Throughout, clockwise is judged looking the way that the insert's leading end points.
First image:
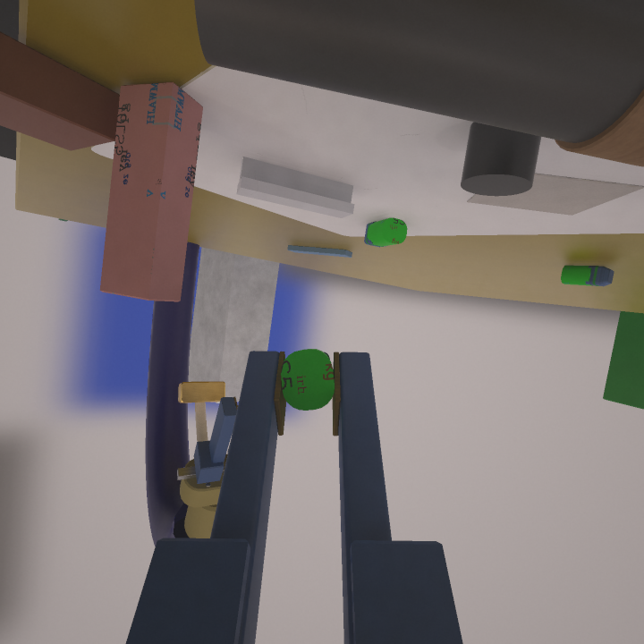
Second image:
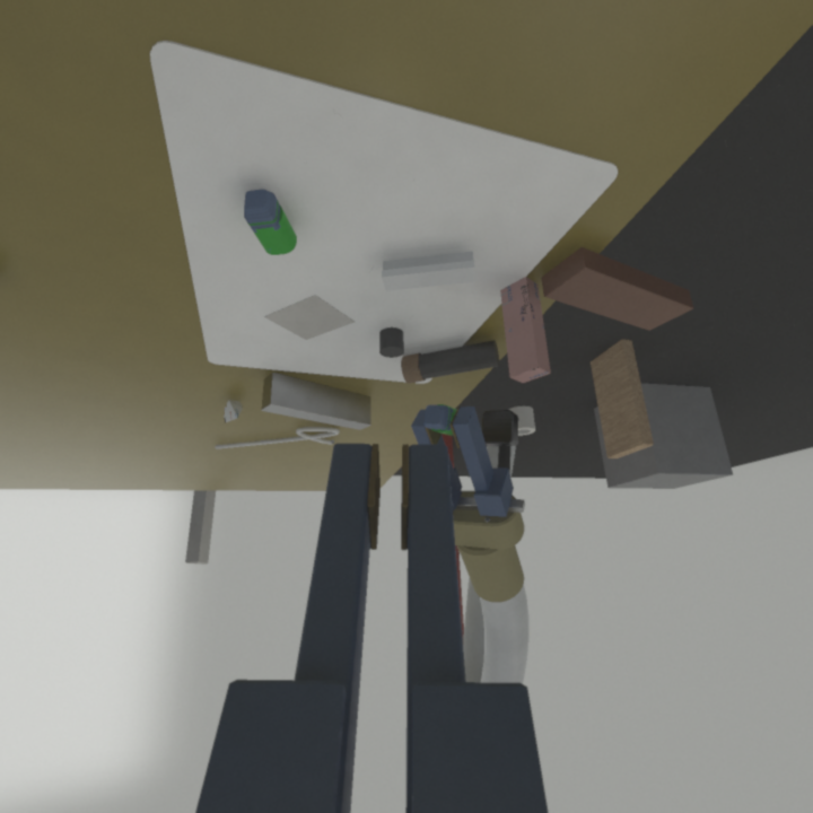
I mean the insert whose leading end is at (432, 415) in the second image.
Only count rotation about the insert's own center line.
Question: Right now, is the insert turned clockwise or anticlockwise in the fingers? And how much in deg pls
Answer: anticlockwise, 6°
